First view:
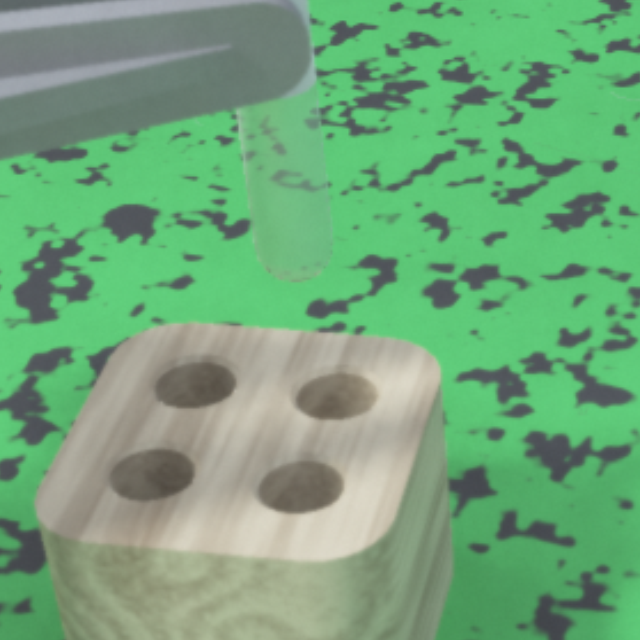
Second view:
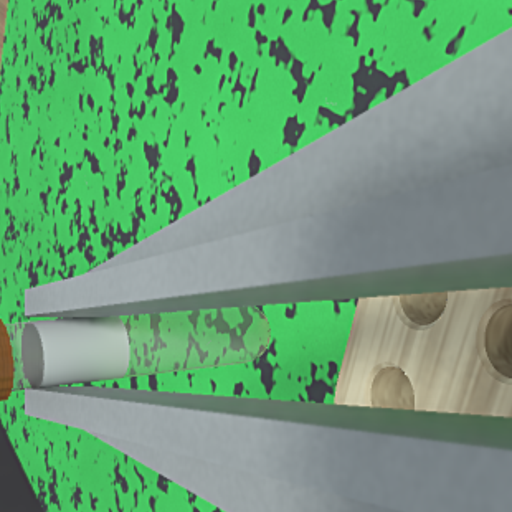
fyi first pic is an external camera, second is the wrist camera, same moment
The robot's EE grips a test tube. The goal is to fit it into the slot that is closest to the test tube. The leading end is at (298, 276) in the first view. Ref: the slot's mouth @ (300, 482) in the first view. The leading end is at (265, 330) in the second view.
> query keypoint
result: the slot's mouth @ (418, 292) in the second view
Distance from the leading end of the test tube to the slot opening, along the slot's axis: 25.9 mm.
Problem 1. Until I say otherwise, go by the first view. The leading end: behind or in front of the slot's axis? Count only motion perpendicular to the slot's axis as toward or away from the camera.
Behind
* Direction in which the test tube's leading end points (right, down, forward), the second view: [0.93, -0.10, 0.36]
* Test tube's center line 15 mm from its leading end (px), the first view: (283, 157)
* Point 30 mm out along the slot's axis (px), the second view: (251, 298)
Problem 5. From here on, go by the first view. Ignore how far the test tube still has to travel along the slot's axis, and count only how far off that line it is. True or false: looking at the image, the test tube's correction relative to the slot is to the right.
False
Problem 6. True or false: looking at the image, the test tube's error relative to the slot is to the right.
True
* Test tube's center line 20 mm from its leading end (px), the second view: (142, 343)
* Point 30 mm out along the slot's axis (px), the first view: (274, 271)
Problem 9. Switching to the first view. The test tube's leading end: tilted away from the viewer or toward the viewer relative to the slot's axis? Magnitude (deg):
2 degrees toward
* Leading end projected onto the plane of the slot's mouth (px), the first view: (318, 455)
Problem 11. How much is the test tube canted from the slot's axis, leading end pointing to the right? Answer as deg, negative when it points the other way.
0
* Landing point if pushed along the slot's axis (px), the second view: (405, 322)
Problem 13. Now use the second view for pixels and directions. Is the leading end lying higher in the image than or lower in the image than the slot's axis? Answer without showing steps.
Lower
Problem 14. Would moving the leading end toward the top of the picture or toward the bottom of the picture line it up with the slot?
Up
